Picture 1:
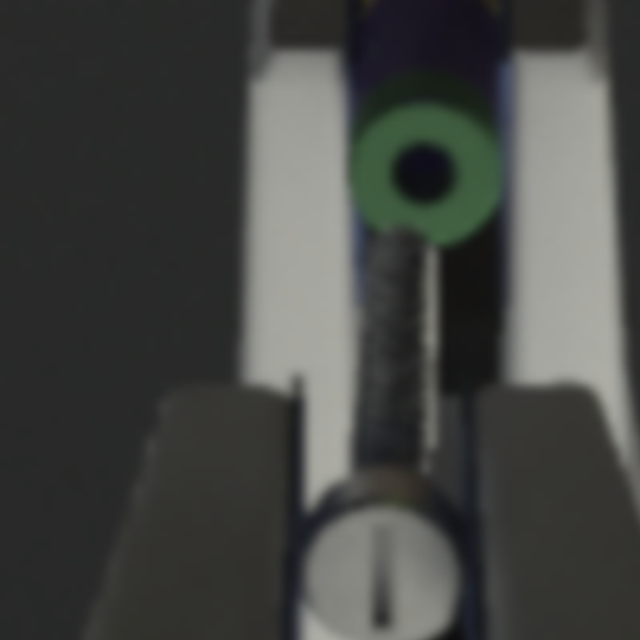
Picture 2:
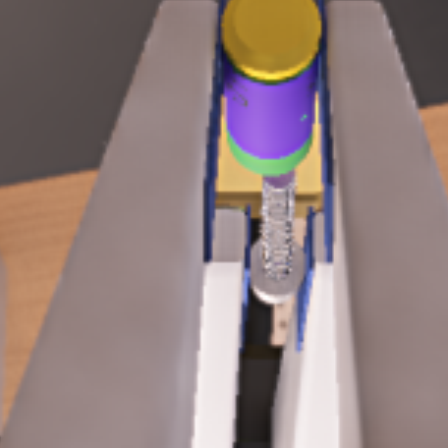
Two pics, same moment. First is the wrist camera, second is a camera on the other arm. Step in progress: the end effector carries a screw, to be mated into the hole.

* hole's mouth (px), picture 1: (424, 174)
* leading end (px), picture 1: (401, 255)
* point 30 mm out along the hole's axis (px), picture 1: (412, 442)
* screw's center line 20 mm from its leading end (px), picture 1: (390, 447)
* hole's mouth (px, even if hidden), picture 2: (270, 131)
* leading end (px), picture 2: (279, 172)
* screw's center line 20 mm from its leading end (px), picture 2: (277, 239)
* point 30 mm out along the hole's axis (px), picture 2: (268, 238)
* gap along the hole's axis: 10.6 mm
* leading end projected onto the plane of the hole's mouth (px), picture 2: (280, 131)
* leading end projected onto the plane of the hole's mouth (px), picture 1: (406, 172)
